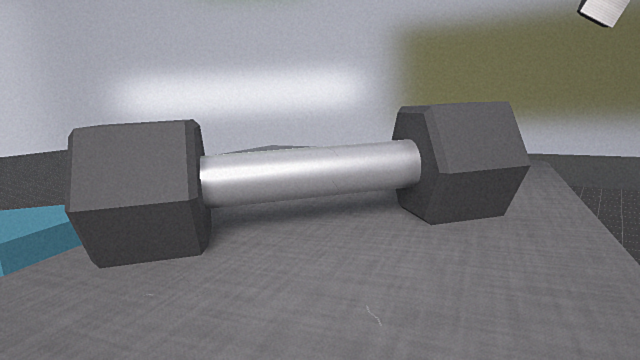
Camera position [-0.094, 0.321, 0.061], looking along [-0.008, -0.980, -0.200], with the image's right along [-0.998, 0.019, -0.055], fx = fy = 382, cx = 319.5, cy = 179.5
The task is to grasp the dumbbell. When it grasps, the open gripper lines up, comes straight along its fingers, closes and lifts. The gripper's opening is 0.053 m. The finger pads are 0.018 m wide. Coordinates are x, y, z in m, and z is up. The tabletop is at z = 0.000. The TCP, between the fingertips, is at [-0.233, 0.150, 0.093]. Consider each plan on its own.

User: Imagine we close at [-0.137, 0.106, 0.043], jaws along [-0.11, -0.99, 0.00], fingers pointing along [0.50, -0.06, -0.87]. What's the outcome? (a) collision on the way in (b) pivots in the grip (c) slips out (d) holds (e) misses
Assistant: a

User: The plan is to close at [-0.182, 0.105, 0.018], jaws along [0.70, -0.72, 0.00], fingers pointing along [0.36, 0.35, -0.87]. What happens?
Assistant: It slips out as the fingers close.
